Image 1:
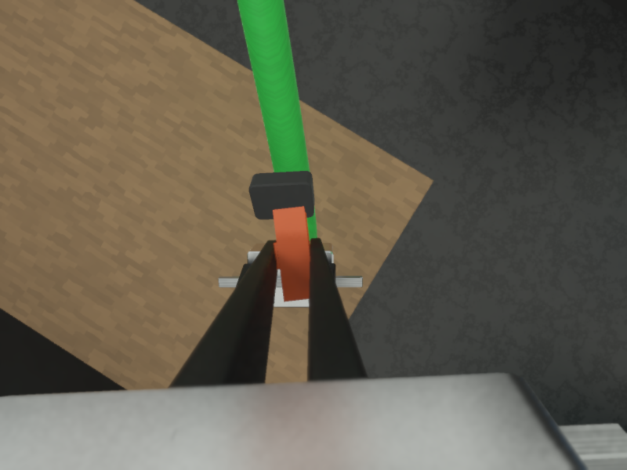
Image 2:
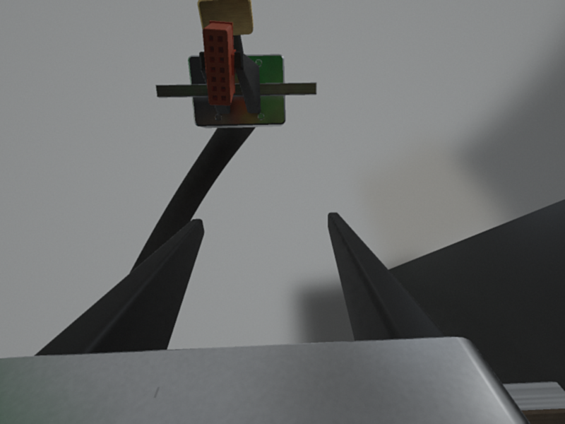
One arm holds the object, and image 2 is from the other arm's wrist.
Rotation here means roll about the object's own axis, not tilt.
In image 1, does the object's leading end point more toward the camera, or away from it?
Away
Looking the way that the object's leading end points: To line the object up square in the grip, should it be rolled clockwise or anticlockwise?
Clockwise
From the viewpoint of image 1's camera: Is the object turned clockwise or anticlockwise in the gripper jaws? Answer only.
Anticlockwise
